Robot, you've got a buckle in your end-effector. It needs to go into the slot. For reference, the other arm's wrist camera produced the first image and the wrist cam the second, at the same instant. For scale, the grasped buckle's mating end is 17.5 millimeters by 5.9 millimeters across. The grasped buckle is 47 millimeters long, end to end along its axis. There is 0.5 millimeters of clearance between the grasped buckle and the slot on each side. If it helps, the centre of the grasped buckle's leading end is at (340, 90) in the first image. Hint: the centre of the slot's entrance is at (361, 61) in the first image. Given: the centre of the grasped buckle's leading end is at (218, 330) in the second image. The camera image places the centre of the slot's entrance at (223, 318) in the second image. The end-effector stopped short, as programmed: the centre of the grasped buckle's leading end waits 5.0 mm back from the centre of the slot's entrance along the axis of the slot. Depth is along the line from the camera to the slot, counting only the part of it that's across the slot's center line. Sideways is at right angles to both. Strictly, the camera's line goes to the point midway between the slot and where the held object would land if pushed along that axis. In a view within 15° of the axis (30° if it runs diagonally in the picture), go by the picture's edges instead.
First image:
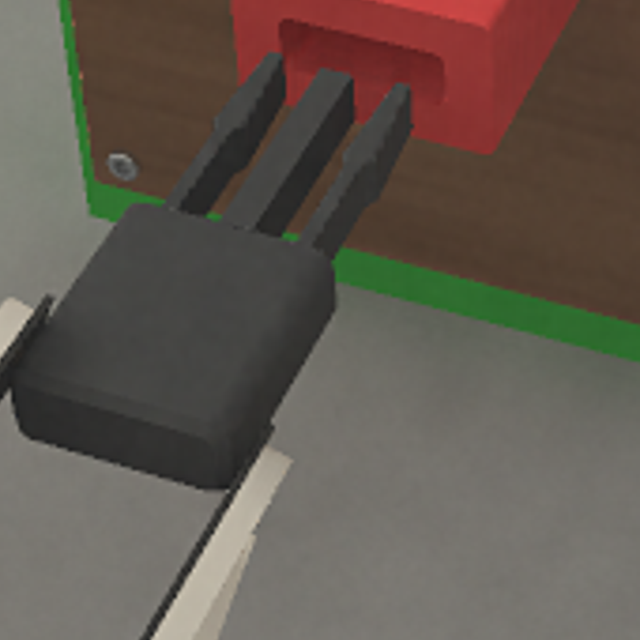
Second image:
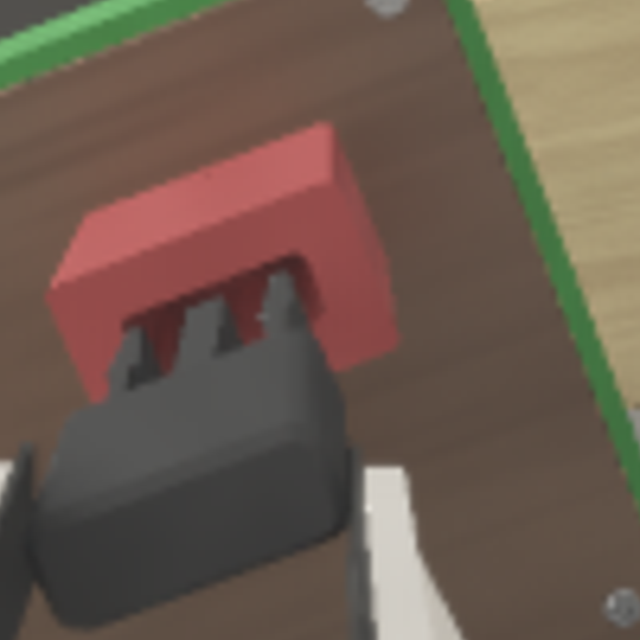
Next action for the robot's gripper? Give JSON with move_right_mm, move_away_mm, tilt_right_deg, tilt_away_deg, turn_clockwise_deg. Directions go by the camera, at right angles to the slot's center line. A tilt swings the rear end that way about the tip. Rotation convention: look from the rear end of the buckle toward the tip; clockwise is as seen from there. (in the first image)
{"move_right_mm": 0.3, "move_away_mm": 0.3, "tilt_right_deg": 0, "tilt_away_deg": 0, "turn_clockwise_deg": 0}

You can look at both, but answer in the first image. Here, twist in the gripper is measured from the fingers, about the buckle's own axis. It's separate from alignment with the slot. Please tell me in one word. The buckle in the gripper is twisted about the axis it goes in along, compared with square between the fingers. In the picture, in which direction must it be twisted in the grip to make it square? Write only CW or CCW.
CW

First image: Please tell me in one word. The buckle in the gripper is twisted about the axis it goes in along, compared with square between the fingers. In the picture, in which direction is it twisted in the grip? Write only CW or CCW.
CCW
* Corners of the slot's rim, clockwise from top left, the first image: (277, 16), (444, 56), (446, 107), (282, 67)
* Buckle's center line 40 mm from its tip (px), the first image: (151, 381)
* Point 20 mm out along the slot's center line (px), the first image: (276, 194)
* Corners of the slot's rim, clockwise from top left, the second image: (116, 320), (302, 248), (330, 316), (145, 386)
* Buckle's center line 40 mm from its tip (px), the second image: (191, 496)
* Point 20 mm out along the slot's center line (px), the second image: (212, 387)
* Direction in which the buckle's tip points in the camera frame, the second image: [-0.03, -0.22, 0.98]
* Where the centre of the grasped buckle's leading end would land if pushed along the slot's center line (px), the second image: (220, 314)
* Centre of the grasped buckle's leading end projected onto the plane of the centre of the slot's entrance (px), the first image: (360, 58)
